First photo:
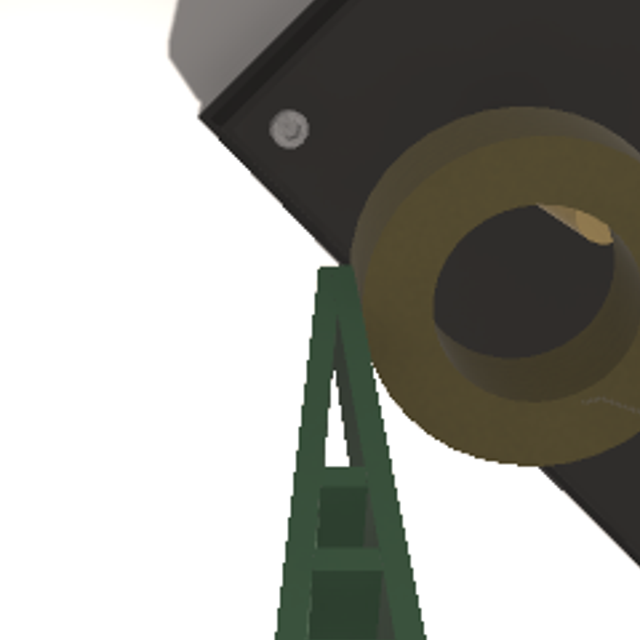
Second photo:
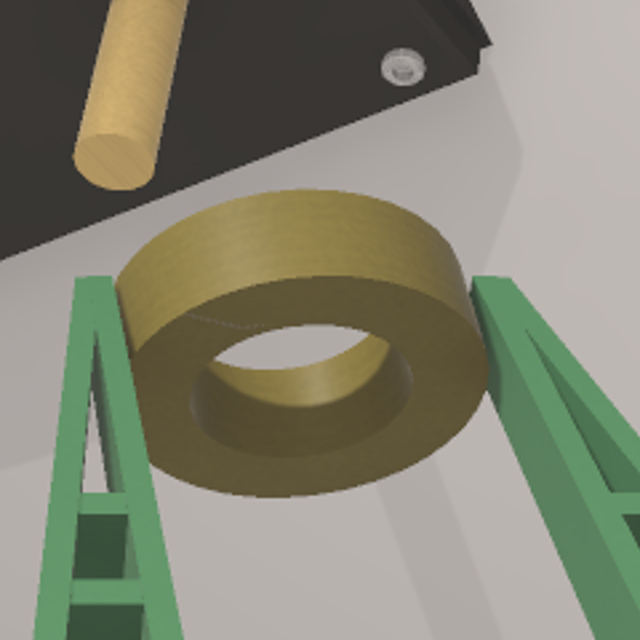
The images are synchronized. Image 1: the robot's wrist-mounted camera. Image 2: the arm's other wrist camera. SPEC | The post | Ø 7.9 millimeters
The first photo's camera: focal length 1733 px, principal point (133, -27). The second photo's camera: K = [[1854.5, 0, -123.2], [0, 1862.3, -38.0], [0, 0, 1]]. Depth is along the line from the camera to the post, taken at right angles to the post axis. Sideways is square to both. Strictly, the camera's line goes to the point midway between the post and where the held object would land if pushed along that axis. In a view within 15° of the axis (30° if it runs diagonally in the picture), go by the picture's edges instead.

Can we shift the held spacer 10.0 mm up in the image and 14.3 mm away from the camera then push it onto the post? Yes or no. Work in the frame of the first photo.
No. Swing the held spacer's back end 9 degrees up in the image and 12 degrees away from the camera, pivoting on its leading end. Then make that move, and push it straight on.
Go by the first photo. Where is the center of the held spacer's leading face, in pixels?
(515, 265)
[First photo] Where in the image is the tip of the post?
(609, 208)
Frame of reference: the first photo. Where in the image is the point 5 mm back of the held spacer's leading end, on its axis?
(527, 285)
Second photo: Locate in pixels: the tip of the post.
(113, 162)
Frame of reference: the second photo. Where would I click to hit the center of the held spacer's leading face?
(282, 305)
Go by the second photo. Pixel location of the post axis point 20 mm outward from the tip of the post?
(77, 324)
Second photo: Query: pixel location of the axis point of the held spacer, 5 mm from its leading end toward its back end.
(291, 351)
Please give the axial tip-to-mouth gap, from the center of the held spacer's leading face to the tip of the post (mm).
13.1 mm
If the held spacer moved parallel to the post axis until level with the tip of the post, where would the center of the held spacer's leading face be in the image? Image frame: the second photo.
(295, 198)
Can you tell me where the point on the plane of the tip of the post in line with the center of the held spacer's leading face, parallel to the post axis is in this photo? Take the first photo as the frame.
(456, 221)
